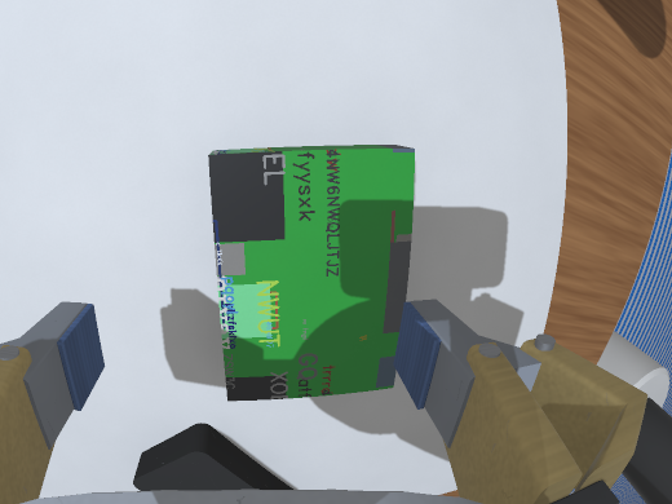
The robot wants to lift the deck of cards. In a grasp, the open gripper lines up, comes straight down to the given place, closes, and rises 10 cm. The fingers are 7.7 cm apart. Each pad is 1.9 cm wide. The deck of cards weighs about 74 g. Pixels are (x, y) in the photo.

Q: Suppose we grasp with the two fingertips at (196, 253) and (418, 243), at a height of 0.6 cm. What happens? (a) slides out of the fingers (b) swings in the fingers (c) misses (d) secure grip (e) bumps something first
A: d
